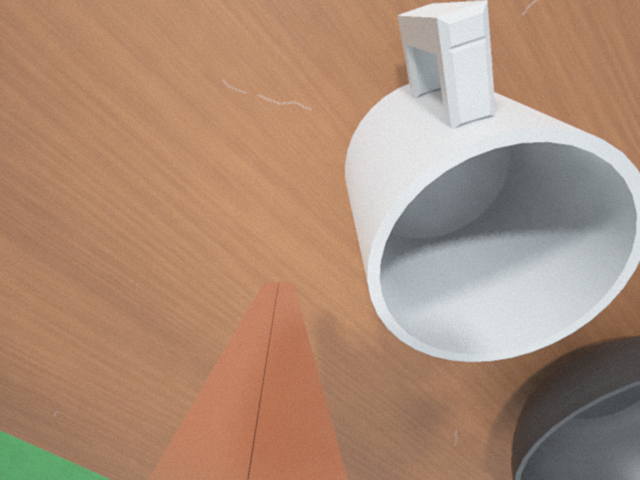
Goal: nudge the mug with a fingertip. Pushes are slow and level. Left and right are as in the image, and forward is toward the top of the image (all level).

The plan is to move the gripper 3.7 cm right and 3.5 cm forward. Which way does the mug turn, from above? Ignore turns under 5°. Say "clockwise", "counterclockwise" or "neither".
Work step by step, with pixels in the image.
The push goes from [279, 290] to [402, 191].
In the image, it goes mostly right.
The center of mass is at [450, 184]. Projected to the push's height, it's at [490, 233].
The push's line passes above the center of mass.
Pushing right, above the center of mass, turns it clockwise.
Answer: clockwise

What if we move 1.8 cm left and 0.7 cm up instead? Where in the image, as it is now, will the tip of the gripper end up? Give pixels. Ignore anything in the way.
[220, 303]

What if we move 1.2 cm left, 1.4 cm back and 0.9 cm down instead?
[250, 305]

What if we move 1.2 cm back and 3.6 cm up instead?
[272, 409]

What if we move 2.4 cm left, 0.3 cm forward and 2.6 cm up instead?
[183, 342]

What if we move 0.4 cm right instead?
[292, 289]

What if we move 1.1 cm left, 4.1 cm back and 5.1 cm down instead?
[267, 292]

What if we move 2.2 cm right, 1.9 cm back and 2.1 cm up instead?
[348, 378]
